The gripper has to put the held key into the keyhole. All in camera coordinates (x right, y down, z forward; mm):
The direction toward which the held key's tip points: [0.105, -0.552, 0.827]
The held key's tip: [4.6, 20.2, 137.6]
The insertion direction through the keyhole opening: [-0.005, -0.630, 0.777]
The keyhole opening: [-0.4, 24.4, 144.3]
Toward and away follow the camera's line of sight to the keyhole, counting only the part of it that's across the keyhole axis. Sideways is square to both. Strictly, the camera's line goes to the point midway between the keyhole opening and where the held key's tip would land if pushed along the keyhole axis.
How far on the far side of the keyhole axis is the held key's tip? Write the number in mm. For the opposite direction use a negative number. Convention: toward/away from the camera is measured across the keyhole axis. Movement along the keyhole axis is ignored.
-7

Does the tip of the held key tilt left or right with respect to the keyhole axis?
Right

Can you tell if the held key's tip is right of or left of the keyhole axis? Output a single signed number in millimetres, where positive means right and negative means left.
5

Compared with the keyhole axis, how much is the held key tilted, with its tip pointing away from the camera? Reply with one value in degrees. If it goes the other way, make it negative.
5
